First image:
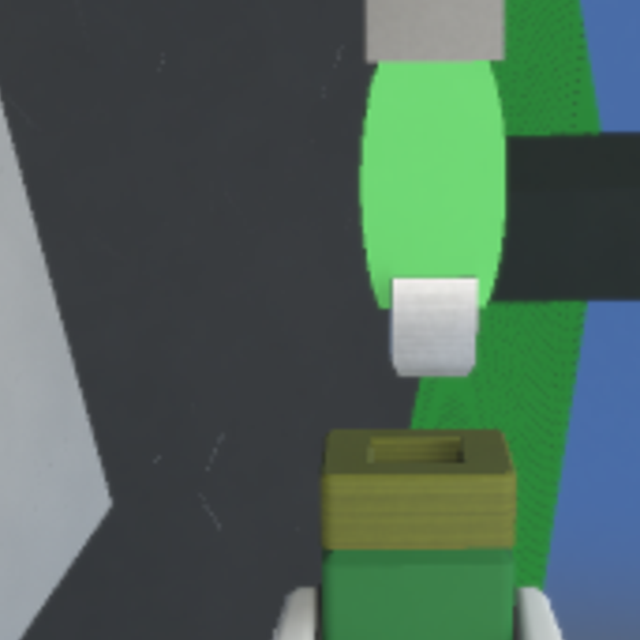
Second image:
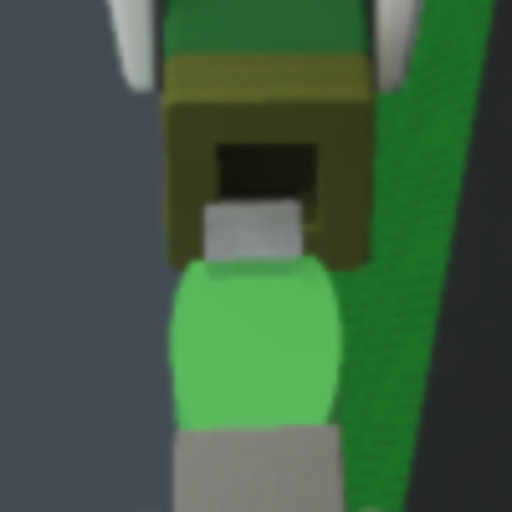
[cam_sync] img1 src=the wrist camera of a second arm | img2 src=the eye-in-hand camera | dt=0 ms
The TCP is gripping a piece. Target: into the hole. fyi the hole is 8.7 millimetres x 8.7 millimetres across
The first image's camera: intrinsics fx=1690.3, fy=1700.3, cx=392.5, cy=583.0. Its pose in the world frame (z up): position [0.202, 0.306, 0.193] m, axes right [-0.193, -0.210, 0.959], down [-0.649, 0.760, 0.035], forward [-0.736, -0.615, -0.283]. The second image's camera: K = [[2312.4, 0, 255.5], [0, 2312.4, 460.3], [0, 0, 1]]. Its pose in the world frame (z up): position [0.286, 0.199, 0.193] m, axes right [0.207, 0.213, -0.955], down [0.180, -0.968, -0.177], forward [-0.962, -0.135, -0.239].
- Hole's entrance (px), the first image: [416, 450]
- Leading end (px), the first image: [431, 369]
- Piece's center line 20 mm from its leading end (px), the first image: [432, 150]
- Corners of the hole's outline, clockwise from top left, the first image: [371, 439], [459, 439], [463, 461], [371, 462]
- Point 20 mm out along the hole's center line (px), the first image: [416, 240]
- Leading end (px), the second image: [254, 233]
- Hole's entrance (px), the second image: [268, 187]
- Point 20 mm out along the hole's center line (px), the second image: [273, 327]
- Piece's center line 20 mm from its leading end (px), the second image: [257, 382]
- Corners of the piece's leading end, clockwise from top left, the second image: [214, 203], [290, 200], [292, 262], [218, 265]
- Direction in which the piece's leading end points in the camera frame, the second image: [-0.01, -0.65, 0.76]
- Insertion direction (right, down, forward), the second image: [-0.01, -0.65, 0.76]
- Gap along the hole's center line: 8.1 mm
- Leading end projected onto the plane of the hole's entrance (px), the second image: [253, 179]
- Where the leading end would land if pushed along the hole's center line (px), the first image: [430, 452]
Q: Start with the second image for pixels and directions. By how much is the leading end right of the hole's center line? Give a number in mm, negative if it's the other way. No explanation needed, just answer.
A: -1.4
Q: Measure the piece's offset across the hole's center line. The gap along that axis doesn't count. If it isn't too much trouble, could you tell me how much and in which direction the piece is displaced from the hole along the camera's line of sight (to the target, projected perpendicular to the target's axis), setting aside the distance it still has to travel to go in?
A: 0.8 mm toward the camera
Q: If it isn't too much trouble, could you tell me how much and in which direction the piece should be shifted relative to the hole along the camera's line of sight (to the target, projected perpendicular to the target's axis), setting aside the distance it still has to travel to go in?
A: 0.8 mm away from the camera
